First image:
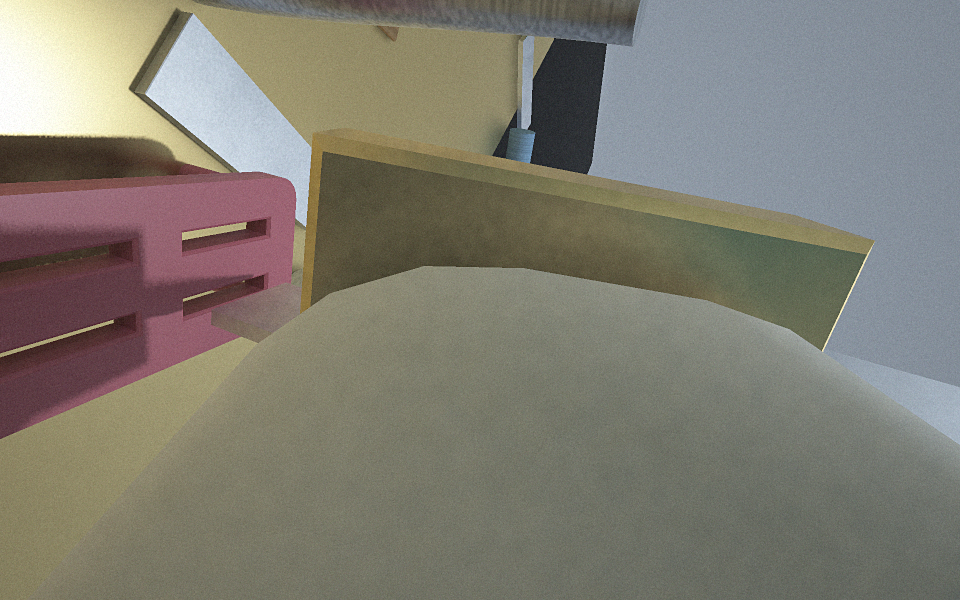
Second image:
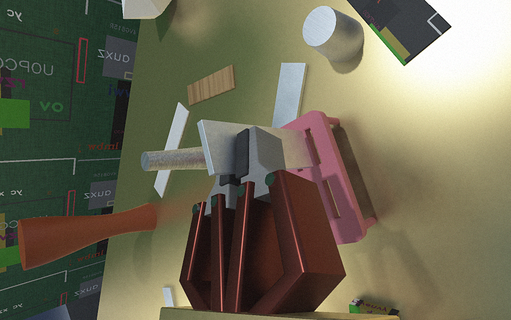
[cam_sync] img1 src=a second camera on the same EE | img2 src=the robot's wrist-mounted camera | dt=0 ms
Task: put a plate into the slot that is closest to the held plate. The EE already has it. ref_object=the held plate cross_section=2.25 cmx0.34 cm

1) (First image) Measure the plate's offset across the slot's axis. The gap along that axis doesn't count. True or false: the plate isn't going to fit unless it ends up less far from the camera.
False

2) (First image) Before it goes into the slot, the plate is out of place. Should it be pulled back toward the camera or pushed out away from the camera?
Pushed out

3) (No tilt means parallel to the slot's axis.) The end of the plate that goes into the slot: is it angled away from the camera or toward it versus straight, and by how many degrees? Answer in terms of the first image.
Toward the camera, 2°

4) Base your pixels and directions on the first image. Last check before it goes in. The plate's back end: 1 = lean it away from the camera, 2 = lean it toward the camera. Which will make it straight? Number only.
2

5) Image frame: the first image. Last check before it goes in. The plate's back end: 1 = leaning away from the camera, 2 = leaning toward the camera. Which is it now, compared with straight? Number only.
1
